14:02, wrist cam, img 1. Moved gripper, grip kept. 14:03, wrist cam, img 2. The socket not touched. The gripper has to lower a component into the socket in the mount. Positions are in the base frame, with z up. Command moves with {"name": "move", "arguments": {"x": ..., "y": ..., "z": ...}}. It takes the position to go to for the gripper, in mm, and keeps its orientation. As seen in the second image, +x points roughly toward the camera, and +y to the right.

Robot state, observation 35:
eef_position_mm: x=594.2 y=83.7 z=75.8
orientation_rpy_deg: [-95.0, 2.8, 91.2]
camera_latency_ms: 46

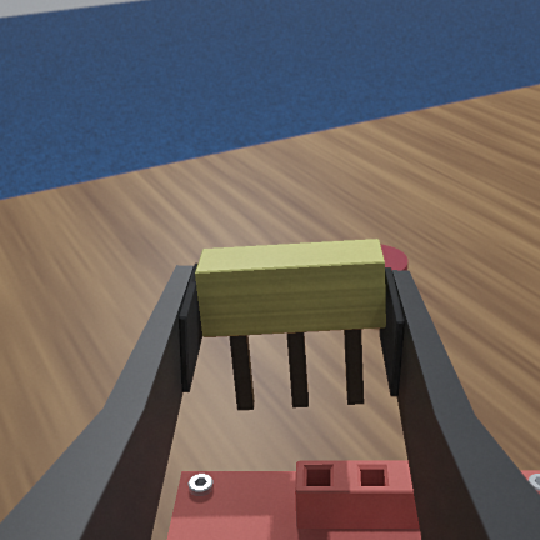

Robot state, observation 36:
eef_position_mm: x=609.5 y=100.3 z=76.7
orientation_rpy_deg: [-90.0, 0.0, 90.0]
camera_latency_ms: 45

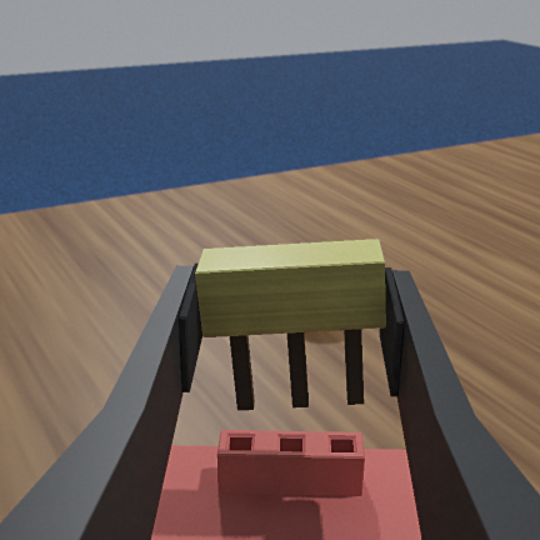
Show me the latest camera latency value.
45 ms

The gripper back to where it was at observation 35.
{"name": "move", "arguments": {"x": 594.2, "y": 83.7, "z": 75.8}}

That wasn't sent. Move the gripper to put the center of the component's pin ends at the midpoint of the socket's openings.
{"name": "move", "arguments": {"x": 602.7, "y": 98.5, "z": 61.1}}

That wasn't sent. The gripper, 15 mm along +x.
{"name": "move", "arguments": {"x": 624.5, "y": 100.3, "z": 76.7}}
